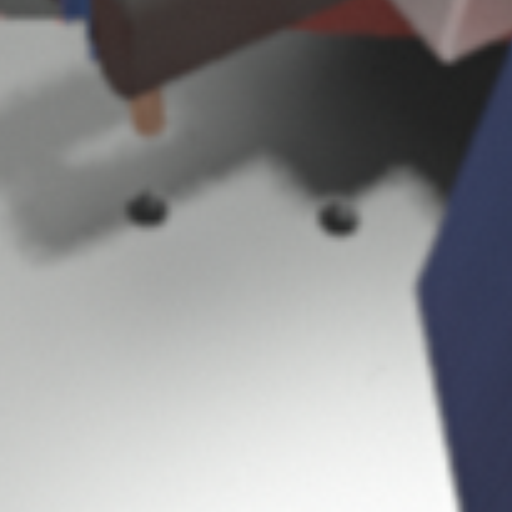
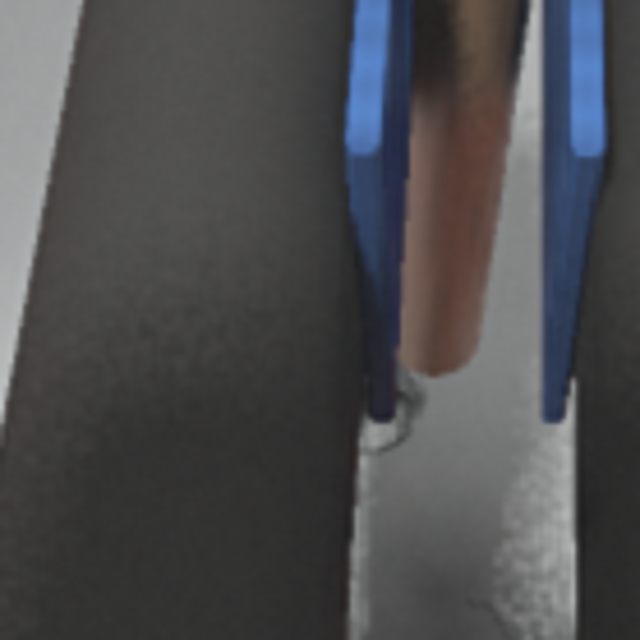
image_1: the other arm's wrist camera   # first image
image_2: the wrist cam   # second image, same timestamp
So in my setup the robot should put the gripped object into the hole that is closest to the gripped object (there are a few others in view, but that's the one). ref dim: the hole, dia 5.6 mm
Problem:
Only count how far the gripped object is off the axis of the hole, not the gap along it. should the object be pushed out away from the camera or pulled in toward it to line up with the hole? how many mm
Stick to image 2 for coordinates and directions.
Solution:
pushed out away from the camera, 2.8 mm
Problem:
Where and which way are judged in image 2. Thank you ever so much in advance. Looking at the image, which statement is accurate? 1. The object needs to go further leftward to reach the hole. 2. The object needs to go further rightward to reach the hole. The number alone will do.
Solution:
1
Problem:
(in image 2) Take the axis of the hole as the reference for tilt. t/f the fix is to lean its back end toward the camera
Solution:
true
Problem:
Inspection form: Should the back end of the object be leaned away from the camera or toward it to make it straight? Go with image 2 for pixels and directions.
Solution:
The back end should be leaned 5° toward the camera.
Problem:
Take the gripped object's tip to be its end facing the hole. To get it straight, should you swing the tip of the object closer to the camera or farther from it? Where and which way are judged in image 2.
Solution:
farther
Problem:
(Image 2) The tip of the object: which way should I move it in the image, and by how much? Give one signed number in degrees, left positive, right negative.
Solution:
-4°
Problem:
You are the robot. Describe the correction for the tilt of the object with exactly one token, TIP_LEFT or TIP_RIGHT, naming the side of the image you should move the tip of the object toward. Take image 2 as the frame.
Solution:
TIP_RIGHT
